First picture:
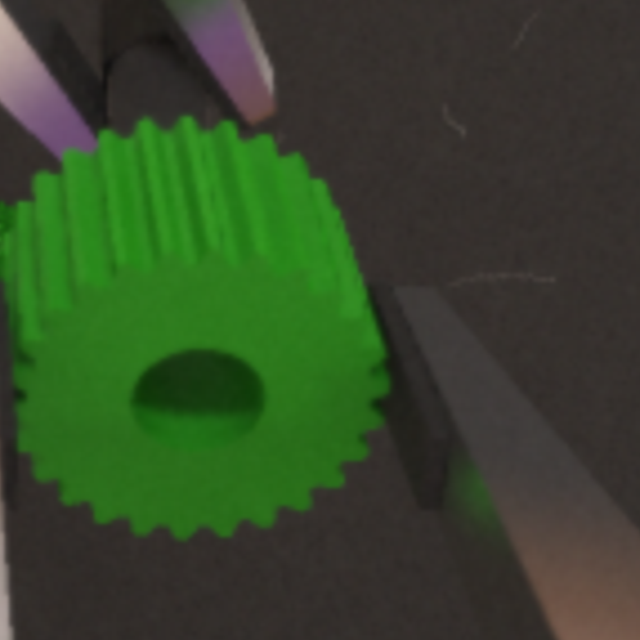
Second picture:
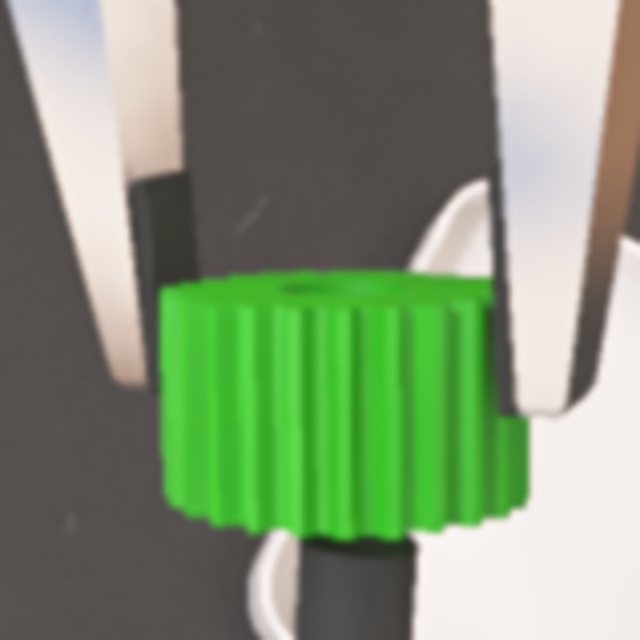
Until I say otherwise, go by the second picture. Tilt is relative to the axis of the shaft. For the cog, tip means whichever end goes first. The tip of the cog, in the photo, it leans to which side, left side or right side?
right

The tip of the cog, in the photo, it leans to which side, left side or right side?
right

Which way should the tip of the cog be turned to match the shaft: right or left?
Left

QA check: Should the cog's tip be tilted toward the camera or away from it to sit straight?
The tip should be tilted 2° away from the camera.

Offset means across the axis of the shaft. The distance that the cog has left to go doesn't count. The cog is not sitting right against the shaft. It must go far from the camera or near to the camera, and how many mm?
Far from the camera, by 4 mm.

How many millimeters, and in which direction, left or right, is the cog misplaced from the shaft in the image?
2 mm, left
